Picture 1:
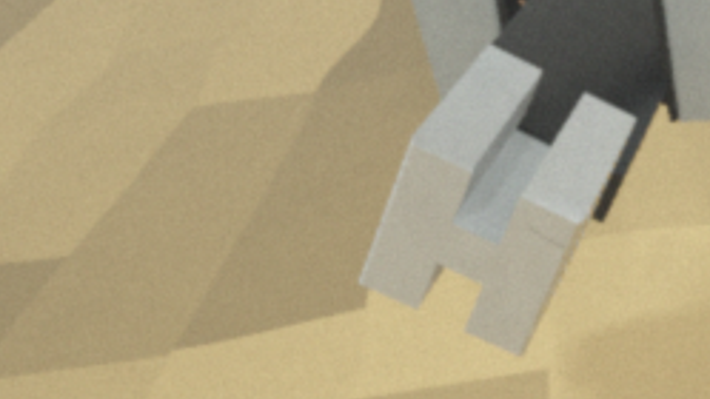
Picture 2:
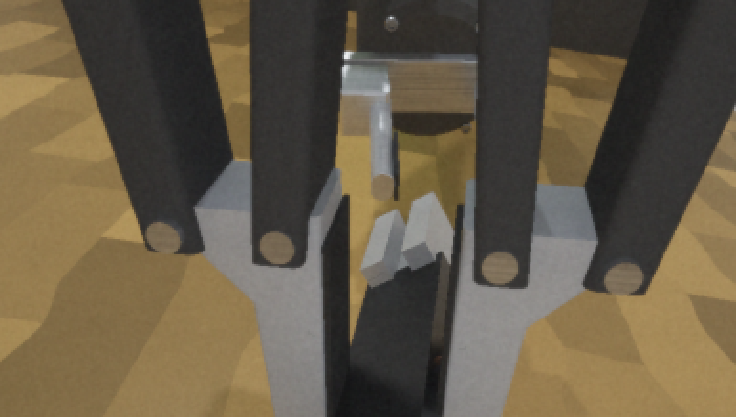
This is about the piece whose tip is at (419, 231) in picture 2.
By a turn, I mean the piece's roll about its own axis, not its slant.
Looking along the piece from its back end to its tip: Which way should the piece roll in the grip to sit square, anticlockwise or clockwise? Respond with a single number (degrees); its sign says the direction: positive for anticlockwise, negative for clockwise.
-31
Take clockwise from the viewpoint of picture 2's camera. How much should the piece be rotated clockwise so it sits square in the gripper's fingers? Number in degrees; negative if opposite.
31
